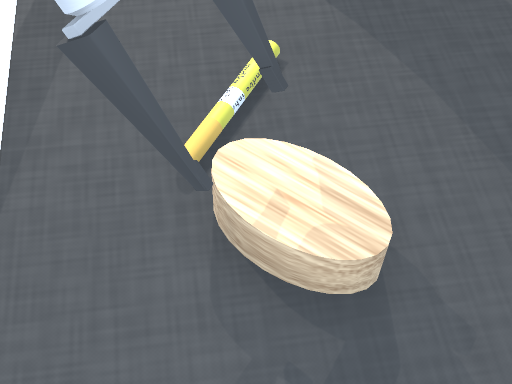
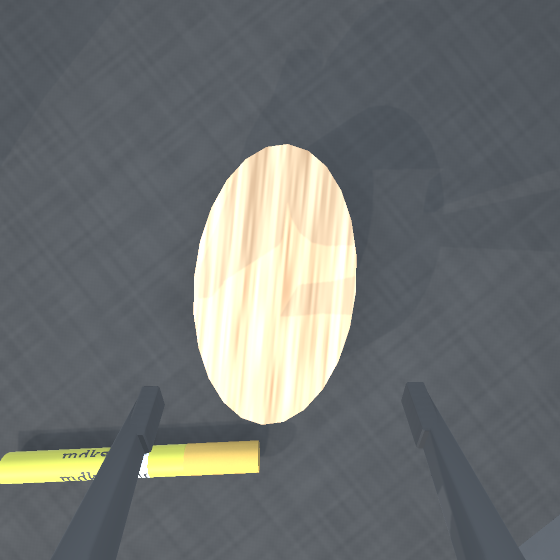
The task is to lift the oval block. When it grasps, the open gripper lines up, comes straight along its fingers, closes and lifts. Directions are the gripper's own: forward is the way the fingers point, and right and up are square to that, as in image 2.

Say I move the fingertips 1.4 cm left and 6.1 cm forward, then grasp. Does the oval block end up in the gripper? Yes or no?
No
